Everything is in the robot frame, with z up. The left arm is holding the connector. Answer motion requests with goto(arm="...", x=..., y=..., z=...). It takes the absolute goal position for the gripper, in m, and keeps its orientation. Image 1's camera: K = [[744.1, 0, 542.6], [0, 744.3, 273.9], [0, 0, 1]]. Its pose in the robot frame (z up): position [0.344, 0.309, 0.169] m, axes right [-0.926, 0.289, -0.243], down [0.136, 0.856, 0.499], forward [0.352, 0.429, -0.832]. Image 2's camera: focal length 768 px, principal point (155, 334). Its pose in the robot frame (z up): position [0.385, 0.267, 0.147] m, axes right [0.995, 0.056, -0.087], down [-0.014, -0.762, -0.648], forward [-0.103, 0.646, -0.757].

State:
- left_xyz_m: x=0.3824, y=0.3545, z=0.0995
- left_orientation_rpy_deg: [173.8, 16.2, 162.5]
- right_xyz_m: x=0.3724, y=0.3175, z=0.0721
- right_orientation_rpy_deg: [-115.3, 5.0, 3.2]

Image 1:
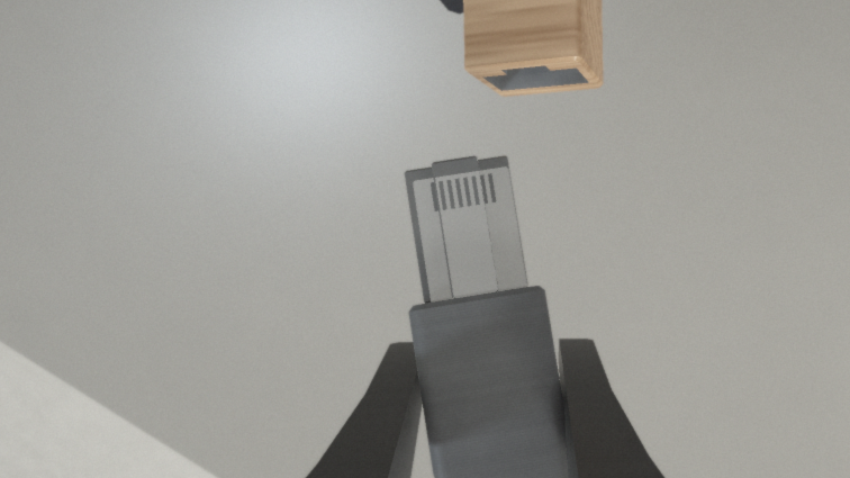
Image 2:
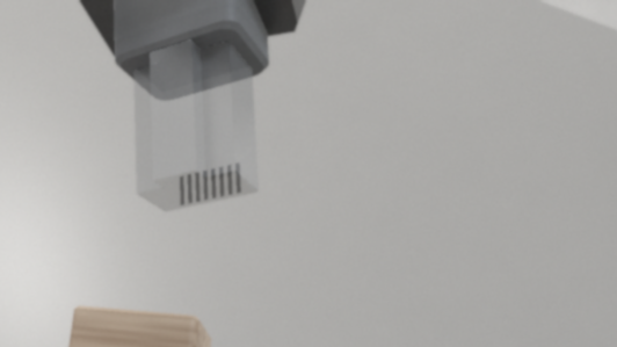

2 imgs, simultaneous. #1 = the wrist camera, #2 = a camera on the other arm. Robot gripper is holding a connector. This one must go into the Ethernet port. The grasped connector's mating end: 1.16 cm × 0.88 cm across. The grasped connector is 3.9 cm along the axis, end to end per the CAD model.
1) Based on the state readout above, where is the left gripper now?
x=0.3824, y=0.3545, z=0.0995

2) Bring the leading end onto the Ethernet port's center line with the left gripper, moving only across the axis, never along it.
goto(arm="left", x=0.3770, y=0.3609, z=0.0898)

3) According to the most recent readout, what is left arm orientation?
[173.8, 16.2, 162.5]
